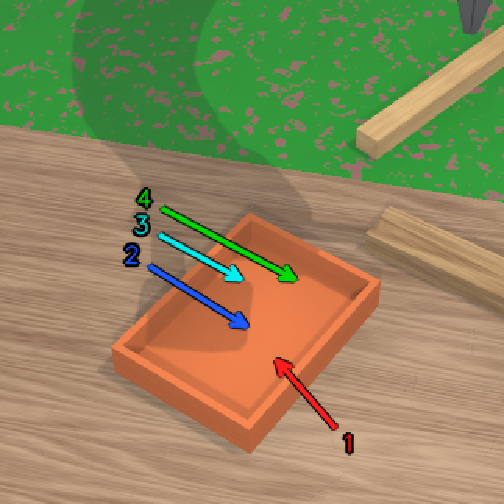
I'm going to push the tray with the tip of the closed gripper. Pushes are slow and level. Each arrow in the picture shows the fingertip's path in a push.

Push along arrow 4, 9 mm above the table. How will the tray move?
It slides, and turns clockwise by about 30° (seen from above).
